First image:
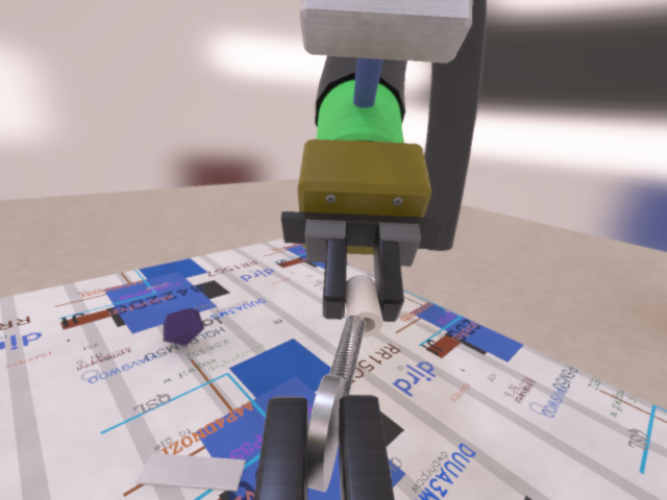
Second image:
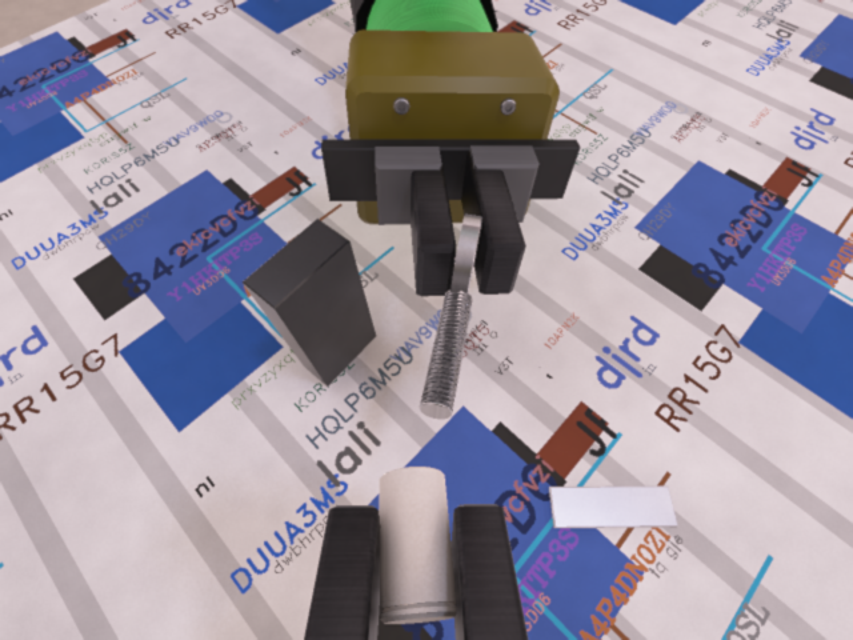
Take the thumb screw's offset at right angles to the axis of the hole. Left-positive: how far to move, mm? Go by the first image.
-3.9 mm
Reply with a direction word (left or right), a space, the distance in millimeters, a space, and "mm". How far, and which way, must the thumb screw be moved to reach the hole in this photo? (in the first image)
right 3.9 mm
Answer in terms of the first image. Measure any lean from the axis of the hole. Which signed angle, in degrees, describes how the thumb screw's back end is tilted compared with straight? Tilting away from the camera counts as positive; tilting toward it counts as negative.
-3.7°
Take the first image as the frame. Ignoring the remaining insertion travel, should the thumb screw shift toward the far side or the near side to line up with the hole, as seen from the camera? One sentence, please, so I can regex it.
It should shift toward the far side.
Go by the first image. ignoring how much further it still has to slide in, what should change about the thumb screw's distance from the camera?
make it farther
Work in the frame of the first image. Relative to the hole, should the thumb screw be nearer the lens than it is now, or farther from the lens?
Farther
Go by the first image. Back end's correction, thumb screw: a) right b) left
a
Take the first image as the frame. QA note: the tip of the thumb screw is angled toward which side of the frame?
Right
